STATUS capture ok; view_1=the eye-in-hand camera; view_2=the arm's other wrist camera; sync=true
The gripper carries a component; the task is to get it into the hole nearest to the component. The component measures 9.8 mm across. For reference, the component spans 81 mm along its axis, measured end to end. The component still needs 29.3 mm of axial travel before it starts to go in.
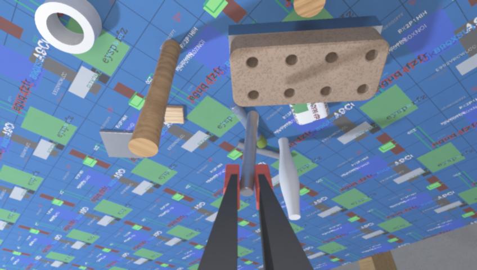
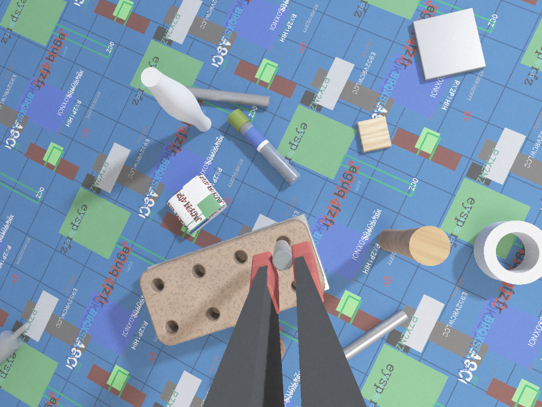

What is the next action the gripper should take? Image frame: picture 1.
Tilt the component's back end 5° right, pivoting on its leading end. Shift the component 1.8 mm right. Then slide it straight in.
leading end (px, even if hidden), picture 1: [253, 114]
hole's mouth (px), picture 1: [253, 95]
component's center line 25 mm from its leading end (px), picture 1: [251, 134]
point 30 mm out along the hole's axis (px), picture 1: [255, 115]
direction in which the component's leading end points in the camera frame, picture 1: [0.09, -0.68, 0.72]
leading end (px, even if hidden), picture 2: [281, 247]
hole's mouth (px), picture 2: [282, 243]
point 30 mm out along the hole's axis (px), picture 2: [279, 248]
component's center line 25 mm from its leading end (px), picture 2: [282, 250]
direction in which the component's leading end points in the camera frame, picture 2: [0.02, 0.02, 1.00]
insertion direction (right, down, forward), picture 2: [0.10, -0.02, 0.99]
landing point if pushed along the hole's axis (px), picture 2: [285, 242]
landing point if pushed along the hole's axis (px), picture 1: [251, 95]
